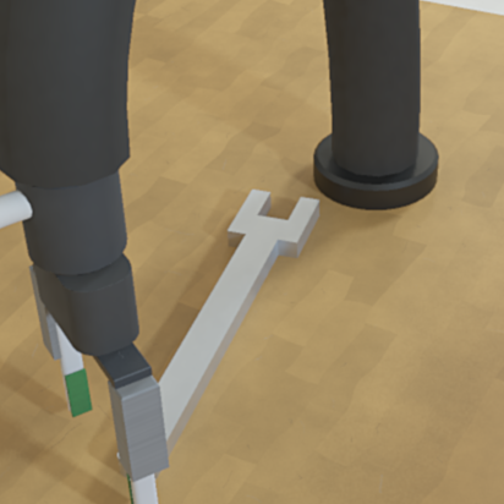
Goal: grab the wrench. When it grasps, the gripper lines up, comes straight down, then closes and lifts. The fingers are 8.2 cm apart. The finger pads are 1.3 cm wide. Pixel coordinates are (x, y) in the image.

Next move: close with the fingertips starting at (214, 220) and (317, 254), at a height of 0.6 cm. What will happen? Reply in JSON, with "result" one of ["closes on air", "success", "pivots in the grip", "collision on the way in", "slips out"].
{"result": "pivots in the grip"}
